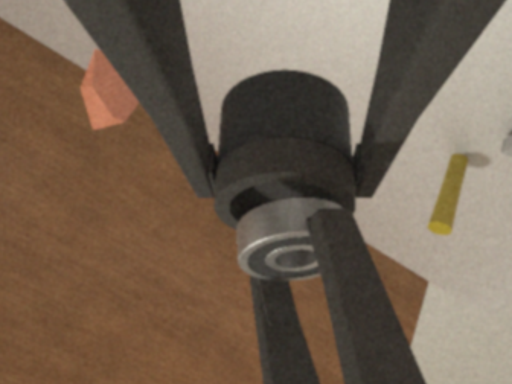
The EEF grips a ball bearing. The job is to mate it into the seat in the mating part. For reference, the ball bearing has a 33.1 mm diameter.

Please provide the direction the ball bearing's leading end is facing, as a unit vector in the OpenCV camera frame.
[-0.09, -0.88, 0.48]
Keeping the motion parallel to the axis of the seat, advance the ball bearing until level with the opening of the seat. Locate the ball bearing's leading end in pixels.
(293, 205)
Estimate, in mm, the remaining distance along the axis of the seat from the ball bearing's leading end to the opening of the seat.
7.2 mm
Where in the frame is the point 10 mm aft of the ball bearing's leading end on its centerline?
(296, 258)
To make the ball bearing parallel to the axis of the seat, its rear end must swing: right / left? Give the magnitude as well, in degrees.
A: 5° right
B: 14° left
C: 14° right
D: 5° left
D
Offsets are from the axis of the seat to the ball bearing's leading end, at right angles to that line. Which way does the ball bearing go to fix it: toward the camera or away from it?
Away from the camera, 2.7 mm.
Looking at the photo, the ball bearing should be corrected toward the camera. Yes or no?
No
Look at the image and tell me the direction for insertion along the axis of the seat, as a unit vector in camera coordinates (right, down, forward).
[0.00, -0.89, 0.45]
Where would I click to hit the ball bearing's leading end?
(293, 227)
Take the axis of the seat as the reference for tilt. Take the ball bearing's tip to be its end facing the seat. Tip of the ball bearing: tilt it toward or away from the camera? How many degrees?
Toward, 2°
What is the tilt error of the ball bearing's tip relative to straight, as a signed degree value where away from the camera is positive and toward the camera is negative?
+2°
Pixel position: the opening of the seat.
(284, 210)
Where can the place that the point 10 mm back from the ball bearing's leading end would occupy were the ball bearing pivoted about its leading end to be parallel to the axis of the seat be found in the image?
(293, 259)
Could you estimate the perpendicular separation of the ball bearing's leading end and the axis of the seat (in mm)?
3.6 mm
